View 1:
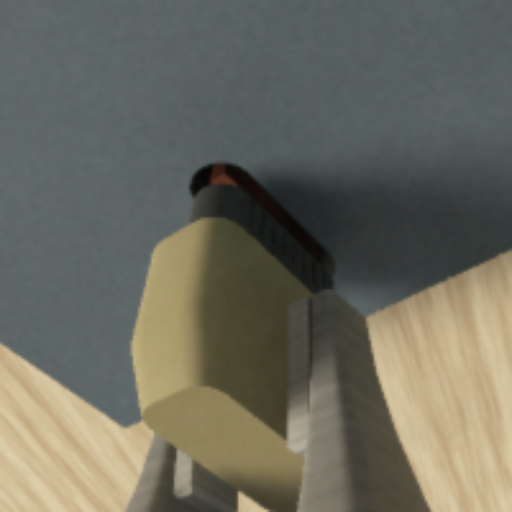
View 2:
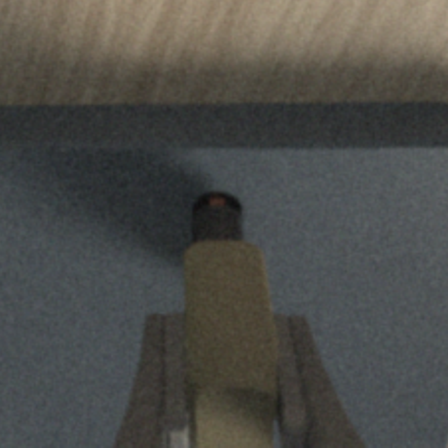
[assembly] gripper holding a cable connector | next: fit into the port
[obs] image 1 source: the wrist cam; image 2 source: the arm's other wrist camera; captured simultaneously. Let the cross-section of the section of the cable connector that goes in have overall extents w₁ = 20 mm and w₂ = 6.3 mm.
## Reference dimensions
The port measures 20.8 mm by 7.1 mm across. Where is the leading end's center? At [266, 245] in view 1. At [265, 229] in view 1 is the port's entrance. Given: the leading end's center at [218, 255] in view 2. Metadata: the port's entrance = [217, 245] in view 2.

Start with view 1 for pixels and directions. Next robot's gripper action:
It's lined up and straight, so guide it straight in.
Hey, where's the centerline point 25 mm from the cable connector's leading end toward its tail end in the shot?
[247, 453]
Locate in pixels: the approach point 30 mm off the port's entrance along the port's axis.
[241, 481]
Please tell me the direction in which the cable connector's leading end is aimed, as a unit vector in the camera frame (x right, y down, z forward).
[0.05, -0.65, 0.75]
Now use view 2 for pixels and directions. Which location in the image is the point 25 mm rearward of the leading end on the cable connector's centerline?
[234, 441]
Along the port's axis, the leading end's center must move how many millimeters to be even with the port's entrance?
2.2 mm
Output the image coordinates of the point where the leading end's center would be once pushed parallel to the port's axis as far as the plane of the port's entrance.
[217, 243]
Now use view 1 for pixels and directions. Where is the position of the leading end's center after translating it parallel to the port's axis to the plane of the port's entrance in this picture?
[267, 231]
